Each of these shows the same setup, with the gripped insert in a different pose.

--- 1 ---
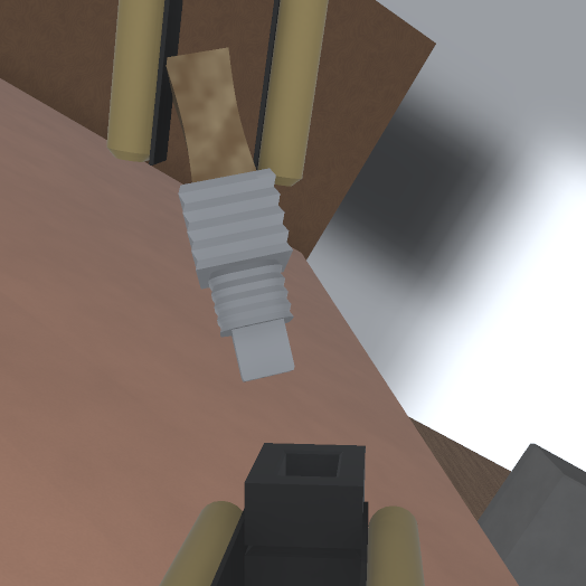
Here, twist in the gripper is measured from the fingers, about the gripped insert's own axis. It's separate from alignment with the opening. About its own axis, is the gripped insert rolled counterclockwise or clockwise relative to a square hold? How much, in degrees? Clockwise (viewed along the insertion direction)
Counterclockwise, 2.0°

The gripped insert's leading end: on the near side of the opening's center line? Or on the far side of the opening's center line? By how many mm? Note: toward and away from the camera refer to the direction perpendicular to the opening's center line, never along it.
Far side, 15.8 mm

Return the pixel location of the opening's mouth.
[309, 462]

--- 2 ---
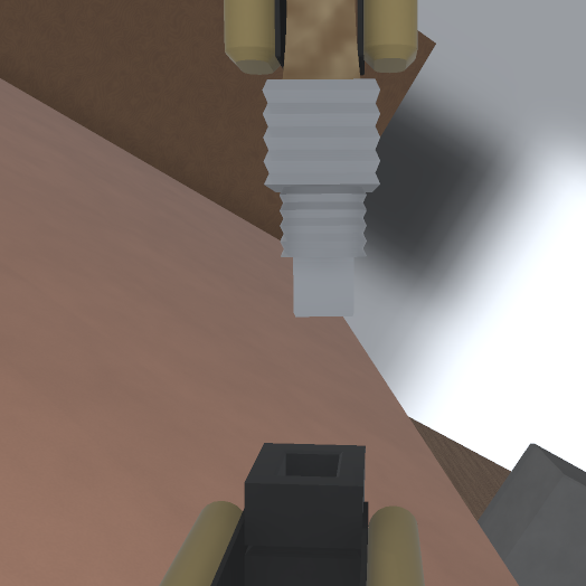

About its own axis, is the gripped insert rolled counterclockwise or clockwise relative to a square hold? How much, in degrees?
Counterclockwise, 3.1°

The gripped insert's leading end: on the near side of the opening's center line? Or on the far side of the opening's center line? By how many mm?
Near side, 0.4 mm

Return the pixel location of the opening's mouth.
[309, 462]

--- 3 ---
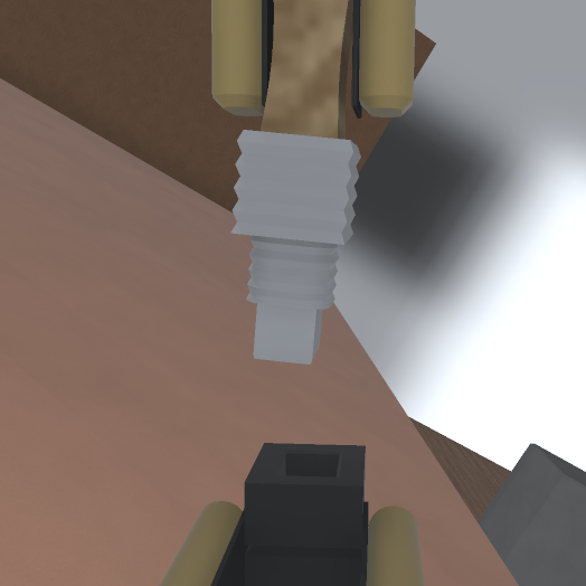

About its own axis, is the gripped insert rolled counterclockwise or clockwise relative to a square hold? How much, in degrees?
Counterclockwise, 0.2°

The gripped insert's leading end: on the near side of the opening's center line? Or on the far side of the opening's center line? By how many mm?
Far side, 1.2 mm

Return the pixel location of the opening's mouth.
[309, 462]
